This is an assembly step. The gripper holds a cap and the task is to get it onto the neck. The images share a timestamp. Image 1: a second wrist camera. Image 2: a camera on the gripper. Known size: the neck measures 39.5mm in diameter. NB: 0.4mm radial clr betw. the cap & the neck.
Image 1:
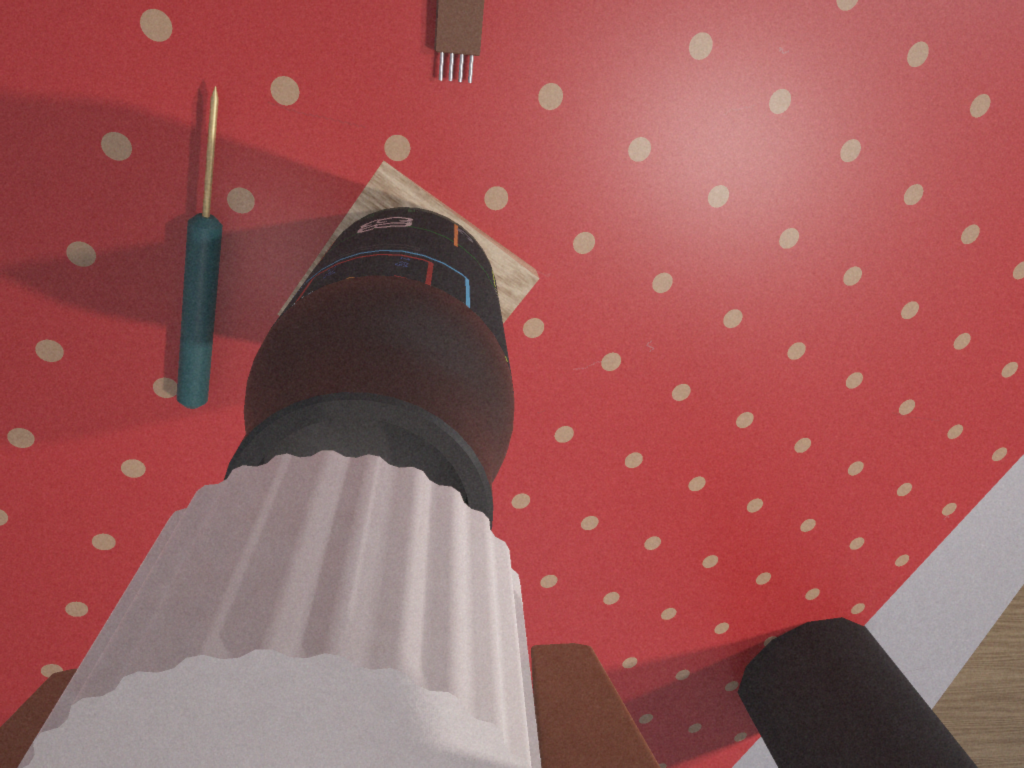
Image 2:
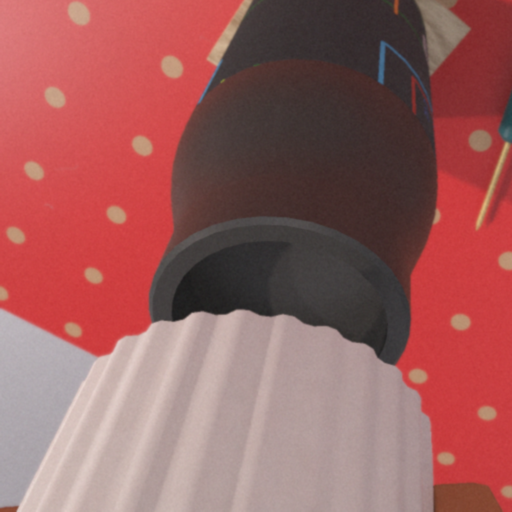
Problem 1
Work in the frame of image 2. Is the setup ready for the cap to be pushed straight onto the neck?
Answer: Yes. It's lined up and straight, so slide it straight on.
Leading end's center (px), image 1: [337, 611]
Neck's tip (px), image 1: [358, 517]
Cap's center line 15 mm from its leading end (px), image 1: [315, 713]
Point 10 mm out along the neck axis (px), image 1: [349, 559]
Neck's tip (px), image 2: [281, 326]
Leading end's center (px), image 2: [257, 441]
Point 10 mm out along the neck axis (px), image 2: [271, 376]
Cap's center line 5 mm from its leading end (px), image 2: [250, 475]
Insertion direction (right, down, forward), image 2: [-0.01, -0.60, 0.80]
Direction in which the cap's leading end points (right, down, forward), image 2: [-0.01, -0.58, 0.81]
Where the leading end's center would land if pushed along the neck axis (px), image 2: [280, 327]
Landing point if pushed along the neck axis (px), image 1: [359, 516]

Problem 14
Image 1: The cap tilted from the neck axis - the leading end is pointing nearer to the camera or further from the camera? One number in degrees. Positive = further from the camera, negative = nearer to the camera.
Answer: -1
